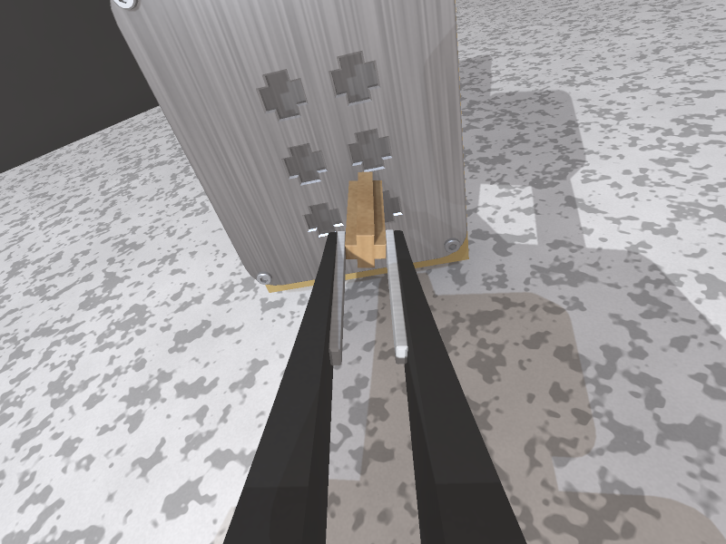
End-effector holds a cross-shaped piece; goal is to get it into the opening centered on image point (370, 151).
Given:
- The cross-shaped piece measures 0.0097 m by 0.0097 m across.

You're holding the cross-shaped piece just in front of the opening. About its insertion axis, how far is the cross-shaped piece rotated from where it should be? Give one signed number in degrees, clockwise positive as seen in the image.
+11°
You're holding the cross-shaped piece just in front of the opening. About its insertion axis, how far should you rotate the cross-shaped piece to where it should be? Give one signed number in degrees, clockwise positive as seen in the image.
-11°
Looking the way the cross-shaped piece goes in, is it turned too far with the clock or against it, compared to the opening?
With it
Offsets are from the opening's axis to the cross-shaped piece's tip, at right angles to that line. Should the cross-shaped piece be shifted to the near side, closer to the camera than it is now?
Yes
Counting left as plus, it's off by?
1.8 mm
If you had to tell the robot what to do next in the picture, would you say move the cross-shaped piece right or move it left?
I'd say move it right.
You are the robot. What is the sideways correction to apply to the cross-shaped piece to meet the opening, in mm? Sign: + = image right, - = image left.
+1.8 mm
